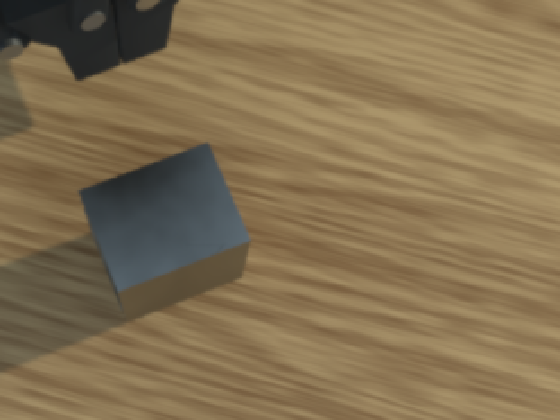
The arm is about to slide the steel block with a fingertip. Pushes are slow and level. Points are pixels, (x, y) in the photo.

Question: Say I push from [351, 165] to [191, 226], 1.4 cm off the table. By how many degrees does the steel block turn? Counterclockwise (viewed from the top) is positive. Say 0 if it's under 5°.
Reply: 0
